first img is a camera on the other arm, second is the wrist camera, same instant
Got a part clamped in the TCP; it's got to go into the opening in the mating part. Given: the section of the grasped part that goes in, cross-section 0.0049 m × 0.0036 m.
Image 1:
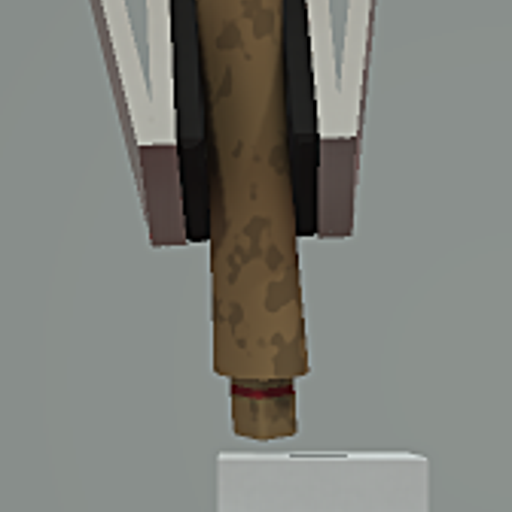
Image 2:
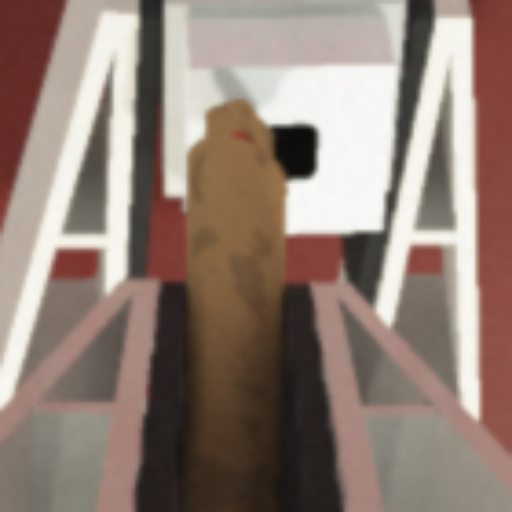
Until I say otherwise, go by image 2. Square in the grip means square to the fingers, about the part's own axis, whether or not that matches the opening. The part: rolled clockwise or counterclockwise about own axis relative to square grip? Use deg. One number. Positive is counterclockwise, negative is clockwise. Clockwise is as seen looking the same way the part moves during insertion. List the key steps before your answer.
Across its tip, its midline runs from (217, 128) to (260, 114)
Square in the fingers, that would run from (214, 121) to (263, 122)
So it's rolled about 30° counterclockwise
Answer: 30
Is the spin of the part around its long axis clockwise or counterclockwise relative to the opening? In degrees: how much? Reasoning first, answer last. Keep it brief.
Across its tip, its midline runs from (217, 128) to (260, 114)
Matched to the opening, that would run from (214, 121) to (263, 122)
So it's rolled about 30° counterclockwise
Answer: Counterclockwise, 30 deg
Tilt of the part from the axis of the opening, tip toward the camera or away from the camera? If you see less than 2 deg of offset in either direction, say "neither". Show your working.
Tip at (238, 121)
30 mm back along its center line: (232, 473)
If it were straight, that would be at (267, 422)
The difference has a component of 51.5 px away from the camera
At about 10.41 px/mm, that's 51.5 / 10.41 = 4.9 mm
Its back end leans asin(4.9 / 30) = 9° that way, so its tip points toward the camera
Answer: Toward
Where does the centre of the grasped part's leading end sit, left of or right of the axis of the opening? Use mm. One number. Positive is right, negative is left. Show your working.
Tip at (238, 121), opening at (289, 153)
Gap along the axis ≈ 1.6 mm
Pushed straight in, it lands at (237, 108)
Its miss has a component of 46.7 px left
Scale that way ≈ 13.25 px/mm
Offset = 46.7 / 13.25 = 3.5 mm
Answer: -3.5
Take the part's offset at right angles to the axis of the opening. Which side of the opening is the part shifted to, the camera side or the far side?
The camera side, 5.0 mm.
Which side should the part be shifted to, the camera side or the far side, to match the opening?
The far side, 5.0 mm.
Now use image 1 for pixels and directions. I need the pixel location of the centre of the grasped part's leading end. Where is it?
(265, 433)
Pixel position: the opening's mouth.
(318, 455)
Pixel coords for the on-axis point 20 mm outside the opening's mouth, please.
(320, 202)
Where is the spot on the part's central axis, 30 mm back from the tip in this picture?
(241, 58)
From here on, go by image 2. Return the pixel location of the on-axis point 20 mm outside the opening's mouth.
(312, 339)
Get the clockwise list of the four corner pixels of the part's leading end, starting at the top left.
(200, 109), (244, 94), (275, 133), (232, 147)
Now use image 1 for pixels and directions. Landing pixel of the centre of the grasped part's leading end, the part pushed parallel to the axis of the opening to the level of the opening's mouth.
(264, 453)
